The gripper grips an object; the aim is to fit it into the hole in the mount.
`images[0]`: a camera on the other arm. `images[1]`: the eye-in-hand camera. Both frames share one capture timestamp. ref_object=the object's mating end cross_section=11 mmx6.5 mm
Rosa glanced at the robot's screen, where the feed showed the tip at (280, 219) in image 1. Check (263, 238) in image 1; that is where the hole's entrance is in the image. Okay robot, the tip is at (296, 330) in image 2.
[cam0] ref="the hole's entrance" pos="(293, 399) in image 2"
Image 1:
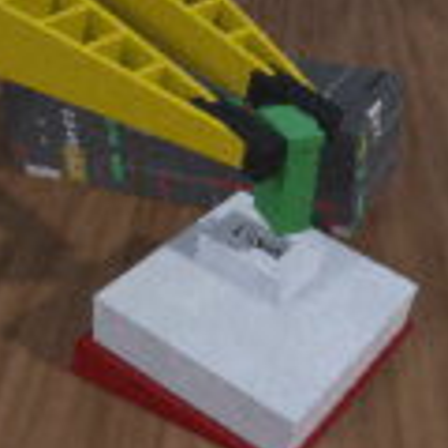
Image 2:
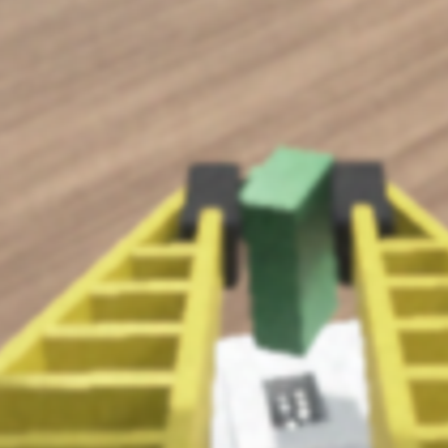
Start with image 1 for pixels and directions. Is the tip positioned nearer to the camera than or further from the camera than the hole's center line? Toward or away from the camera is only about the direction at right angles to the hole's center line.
Nearer
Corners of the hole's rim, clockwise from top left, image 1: (230, 232), (249, 218), (296, 243), (277, 259)
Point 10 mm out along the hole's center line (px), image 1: (271, 197)
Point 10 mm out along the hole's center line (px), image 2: (287, 325)
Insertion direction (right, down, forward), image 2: [0.08, 0.92, 0.38]
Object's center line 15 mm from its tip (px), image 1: (287, 151)
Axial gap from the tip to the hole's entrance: 7.3 mm
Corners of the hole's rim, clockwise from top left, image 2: (259, 378), (315, 370), (330, 421), (271, 430)
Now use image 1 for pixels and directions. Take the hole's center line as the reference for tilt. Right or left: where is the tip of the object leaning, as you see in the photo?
right
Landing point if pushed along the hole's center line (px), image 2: (301, 382)
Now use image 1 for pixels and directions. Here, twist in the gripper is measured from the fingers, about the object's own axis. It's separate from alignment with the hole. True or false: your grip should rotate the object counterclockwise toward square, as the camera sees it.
True
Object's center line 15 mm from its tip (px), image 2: (289, 222)
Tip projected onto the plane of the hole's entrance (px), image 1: (273, 249)
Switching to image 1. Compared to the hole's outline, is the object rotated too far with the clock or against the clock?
with
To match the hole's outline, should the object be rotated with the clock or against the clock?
against
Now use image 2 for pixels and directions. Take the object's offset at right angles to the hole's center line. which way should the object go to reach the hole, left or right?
left
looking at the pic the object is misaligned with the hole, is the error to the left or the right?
to the right
